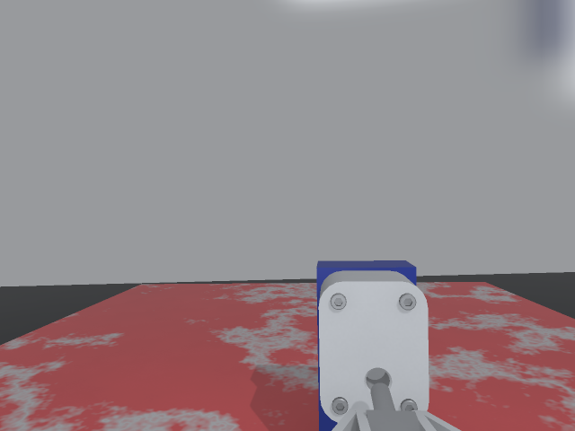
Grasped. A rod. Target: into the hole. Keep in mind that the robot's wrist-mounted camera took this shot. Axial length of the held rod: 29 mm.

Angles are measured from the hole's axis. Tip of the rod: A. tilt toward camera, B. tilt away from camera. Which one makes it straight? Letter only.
B
